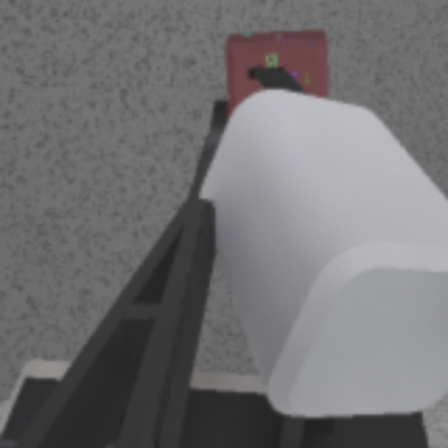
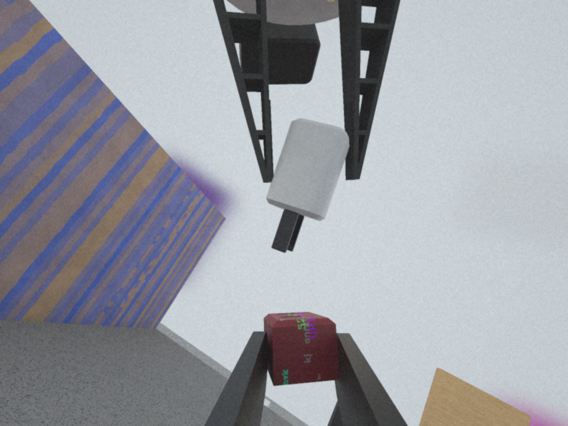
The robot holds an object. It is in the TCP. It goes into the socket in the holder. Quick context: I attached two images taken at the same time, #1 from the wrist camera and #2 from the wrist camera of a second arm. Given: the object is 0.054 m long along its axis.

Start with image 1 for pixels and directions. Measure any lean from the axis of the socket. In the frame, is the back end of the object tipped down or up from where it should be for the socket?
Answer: down
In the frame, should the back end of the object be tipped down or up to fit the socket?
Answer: up
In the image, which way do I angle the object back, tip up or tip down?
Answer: Tip down
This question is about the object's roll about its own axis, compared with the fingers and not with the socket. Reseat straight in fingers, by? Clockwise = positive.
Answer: -26°
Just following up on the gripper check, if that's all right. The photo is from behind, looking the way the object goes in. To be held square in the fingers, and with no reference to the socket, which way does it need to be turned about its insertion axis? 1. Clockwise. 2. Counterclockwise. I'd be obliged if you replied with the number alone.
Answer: 2
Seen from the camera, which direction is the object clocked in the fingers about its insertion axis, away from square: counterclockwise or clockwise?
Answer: clockwise
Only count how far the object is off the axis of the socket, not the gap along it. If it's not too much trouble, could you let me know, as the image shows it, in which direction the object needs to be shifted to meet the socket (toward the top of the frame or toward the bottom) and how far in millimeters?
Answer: Toward the bottom of the frame, 5.6 mm
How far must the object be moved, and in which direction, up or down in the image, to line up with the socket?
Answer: 5.6 mm down
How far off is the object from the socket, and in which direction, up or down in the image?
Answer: 5.6 mm up
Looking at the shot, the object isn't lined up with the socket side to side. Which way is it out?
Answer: Left
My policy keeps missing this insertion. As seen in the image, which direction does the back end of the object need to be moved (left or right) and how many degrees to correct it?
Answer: Left, 18 degrees
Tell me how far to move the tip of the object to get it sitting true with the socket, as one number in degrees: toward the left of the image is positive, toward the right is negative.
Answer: -18°
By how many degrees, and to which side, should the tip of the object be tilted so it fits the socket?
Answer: 18° to the right
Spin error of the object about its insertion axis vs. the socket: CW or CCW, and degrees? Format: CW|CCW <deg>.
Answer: CW 22
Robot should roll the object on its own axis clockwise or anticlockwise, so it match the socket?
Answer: anticlockwise
